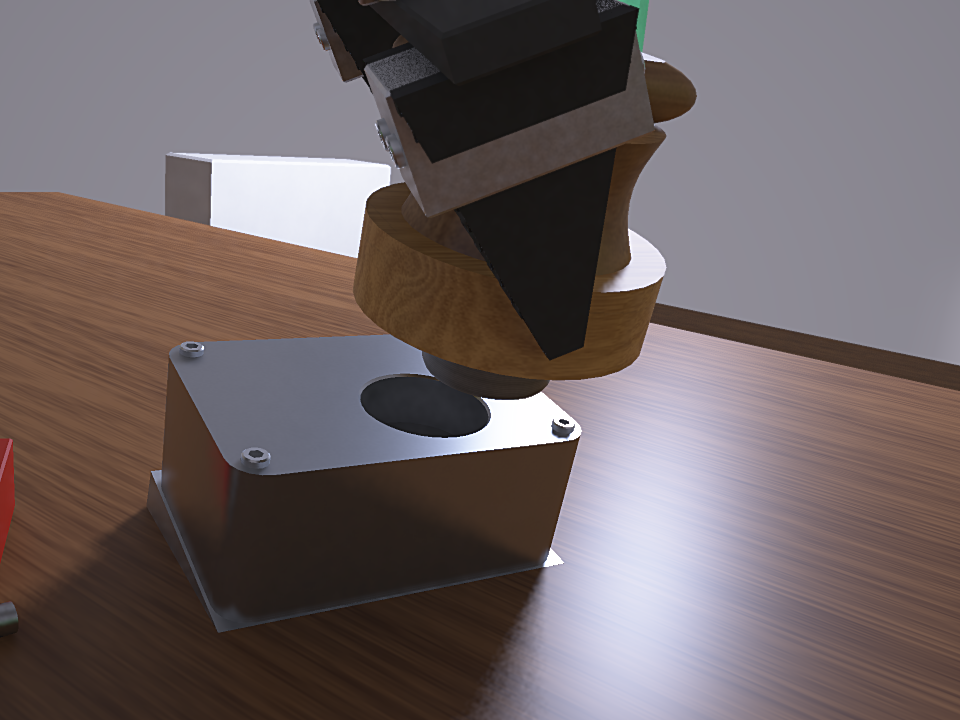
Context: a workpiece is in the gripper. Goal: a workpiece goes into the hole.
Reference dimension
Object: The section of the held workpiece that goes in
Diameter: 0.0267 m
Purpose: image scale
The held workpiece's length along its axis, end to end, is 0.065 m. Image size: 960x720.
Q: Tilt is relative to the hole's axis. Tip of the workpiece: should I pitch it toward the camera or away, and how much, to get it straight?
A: Toward, 2°

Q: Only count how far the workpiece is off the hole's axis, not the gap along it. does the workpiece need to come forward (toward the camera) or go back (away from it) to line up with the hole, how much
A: back, 21.9 mm

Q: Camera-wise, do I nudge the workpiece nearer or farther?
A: farther
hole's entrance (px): [425, 403]
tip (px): [485, 369]
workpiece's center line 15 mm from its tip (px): [500, 302]
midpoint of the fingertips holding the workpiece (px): [510, 277]
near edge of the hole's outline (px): [417, 433]
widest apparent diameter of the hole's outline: 129 px
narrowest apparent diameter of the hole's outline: 58 px
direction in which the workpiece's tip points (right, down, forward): [-0.20, 0.88, 0.42]
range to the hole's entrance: 21.9 cm
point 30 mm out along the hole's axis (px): [447, 284]
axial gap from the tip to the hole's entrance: 21.3 mm
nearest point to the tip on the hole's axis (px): [440, 320]
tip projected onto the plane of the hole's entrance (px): [466, 458]
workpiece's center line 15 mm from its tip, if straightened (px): [499, 301]
